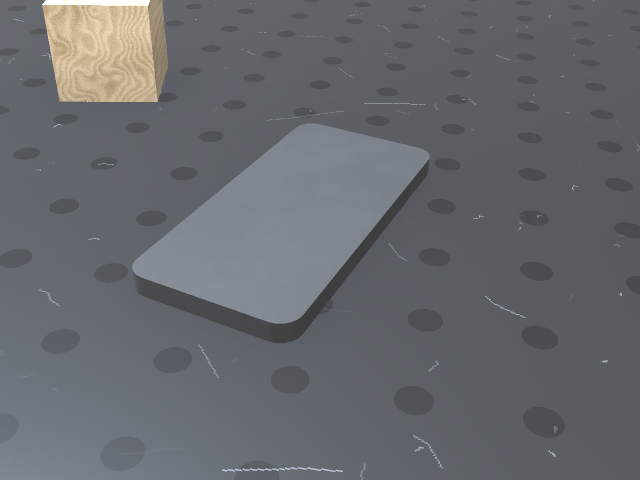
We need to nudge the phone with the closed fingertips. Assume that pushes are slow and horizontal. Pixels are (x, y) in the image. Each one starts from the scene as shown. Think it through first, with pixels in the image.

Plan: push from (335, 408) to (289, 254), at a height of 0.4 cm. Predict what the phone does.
Center of mass: (299, 212)
Looking along the push, its line passes 0.9 cm left of the center of mass.
Pushing on the left turns it clockwise.
Answer: It slides, and turns clockwise by about 20° (seen from above).

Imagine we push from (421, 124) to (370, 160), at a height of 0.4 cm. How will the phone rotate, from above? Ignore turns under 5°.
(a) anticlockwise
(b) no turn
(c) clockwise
Center of mass: (299, 212)
The line of the push goes through the center of mass.
That leaves almost no lever to turn it.
Answer: b

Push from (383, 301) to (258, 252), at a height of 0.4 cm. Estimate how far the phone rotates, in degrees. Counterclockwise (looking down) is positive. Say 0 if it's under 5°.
Center of mass: (299, 212)
Looking along the push, its line passes 3.1 cm left of the center of mass.
Pushing on the left turns it clockwise.
Answer: -25

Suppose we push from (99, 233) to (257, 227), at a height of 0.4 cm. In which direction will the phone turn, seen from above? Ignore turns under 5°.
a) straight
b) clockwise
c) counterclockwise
Center of mass: (299, 212)
Looking along the push, its line passes 1.0 cm right of the center of mass.
Pushing on the right turns it counterclockwise.
Answer: c

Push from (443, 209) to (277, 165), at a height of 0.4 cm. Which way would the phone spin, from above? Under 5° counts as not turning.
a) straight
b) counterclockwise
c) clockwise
Center of mass: (299, 212)
Looking along the push, its line passes 2.9 cm right of the center of mass.
Pushing on the right turns it counterclockwise.
Answer: b

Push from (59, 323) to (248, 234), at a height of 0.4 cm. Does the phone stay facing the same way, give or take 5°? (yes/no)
Center of mass: (299, 212)
Looking along the push, its line passes 0.1 cm left of the center of mass.
That leaves almost no lever to turn it.
Answer: yes
